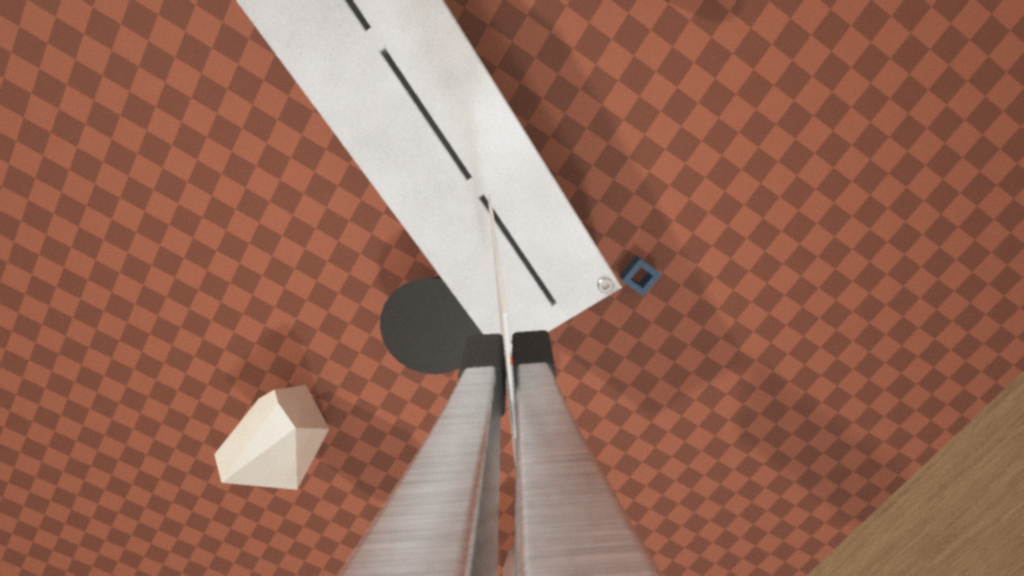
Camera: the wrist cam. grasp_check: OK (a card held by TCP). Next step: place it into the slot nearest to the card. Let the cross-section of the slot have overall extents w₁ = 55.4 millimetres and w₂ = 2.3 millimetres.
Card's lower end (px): (496, 271)
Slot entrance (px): (519, 252)
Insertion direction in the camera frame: [-0.01, -0.32, 0.95]
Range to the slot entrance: 21.0 cm
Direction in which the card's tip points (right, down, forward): [-0.07, -0.40, 0.91]

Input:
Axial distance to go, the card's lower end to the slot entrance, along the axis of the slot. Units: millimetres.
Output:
Can't tell exactly when looking along the axis: probably 25 to 47 mm. A side view would settle it.
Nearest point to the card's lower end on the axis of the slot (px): (522, 280)
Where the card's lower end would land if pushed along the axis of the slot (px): (497, 245)
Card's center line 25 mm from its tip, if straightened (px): (494, 296)

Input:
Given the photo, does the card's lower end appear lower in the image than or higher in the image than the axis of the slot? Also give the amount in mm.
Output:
Higher, 3.0 mm

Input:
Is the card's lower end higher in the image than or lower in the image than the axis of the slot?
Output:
Higher

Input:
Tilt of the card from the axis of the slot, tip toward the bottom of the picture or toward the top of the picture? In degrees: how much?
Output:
Up, 5.0°

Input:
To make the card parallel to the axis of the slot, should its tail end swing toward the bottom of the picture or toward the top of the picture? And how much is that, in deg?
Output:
Up, 5.0°

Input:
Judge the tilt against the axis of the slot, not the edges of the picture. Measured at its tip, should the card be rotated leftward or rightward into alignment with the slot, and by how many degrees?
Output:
Rightward, 3.6°

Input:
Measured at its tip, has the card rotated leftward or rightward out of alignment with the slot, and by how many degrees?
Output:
Leftward, 3.6°

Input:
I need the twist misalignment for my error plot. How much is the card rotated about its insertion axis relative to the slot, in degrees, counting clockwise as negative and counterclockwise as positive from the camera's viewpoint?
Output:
-29.0°
